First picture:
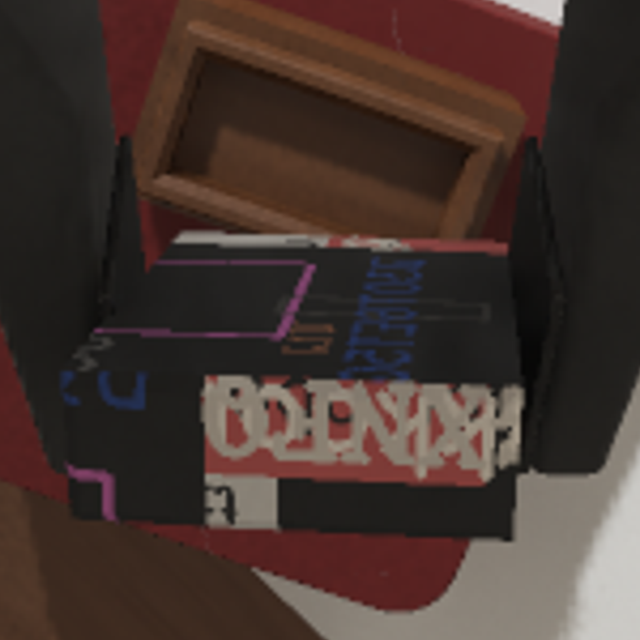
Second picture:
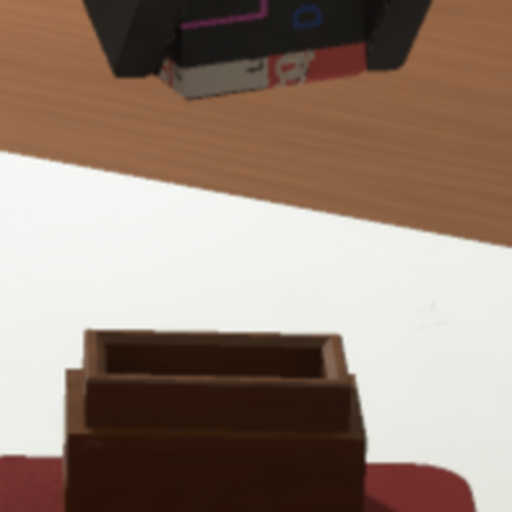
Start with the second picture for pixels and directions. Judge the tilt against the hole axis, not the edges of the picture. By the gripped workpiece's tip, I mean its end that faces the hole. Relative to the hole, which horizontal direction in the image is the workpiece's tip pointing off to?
Right

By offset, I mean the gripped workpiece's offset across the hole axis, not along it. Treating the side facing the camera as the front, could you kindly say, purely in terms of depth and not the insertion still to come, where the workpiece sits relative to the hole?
In front of it

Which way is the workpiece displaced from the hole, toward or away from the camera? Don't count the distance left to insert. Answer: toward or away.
toward

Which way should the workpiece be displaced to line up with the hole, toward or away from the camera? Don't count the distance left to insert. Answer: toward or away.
away

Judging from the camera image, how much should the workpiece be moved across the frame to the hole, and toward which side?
3.9 mm toward the left

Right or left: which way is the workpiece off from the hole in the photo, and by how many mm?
Right, 3.9 mm

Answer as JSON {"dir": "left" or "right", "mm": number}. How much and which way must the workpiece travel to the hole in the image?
{"dir": "left", "mm": 3.9}
